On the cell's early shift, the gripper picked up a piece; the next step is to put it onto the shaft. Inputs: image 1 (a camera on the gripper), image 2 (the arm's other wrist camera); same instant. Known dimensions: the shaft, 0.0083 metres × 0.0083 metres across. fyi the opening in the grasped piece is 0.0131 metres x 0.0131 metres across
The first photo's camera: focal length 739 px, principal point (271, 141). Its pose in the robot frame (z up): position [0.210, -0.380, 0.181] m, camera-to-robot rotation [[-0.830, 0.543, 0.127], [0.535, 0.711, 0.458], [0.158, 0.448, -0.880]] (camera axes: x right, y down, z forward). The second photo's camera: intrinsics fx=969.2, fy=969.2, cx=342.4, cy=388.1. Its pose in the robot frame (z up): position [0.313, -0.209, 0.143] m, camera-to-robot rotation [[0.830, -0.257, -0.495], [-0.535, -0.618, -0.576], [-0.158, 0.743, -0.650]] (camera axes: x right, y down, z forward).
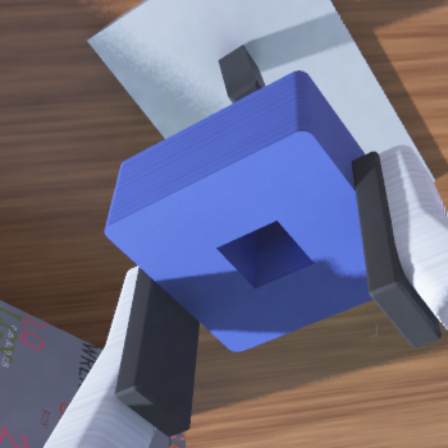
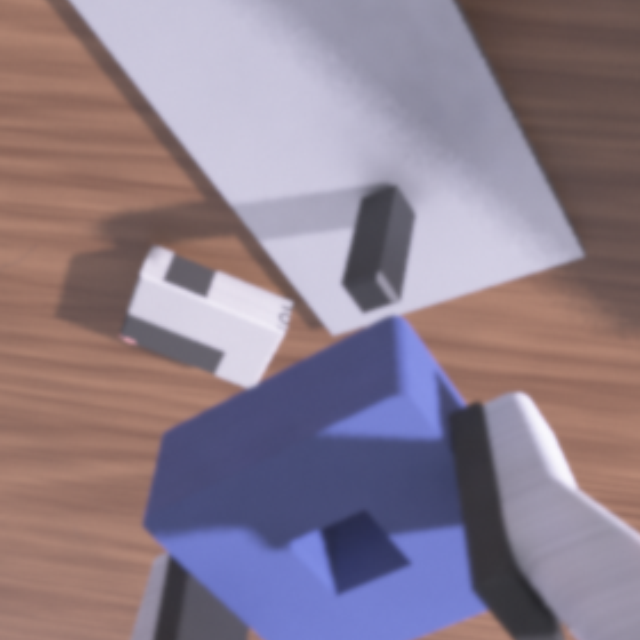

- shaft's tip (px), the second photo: (370, 296)
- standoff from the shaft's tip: 40.4 mm
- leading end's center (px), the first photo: (266, 189)
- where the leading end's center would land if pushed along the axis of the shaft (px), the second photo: (383, 291)
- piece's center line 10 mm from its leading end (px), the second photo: (349, 512)
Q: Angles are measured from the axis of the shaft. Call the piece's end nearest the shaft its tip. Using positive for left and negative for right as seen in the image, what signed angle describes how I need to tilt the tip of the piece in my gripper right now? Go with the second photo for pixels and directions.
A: -8°
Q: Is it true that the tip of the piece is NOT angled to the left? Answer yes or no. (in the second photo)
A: no
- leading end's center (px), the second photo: (349, 466)
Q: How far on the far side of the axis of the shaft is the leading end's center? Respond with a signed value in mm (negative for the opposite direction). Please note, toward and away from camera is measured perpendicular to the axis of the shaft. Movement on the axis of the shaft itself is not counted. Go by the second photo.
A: -1.8
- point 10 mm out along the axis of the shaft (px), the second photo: (362, 334)
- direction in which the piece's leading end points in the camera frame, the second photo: [0.00, -0.61, 0.79]
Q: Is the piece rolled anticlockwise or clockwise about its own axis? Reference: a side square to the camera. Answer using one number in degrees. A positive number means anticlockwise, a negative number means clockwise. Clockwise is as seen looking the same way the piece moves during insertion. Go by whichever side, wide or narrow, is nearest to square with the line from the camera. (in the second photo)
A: +32
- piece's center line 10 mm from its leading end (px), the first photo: (266, 223)
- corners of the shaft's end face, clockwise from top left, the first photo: (233, 99), (255, 85), (268, 104), (247, 118)
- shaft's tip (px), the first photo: (251, 102)
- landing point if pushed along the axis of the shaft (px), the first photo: (241, 108)
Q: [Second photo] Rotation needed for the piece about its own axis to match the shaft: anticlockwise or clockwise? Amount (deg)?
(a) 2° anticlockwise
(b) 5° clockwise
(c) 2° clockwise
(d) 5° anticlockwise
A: c
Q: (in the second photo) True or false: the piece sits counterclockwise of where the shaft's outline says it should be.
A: True.
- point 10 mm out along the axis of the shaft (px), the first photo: (256, 118)
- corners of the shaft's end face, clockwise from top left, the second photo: (346, 289), (376, 279), (393, 303), (364, 312)
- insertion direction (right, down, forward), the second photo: [0.16, -0.74, 0.65]
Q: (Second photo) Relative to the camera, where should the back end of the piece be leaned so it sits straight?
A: Away from the camera
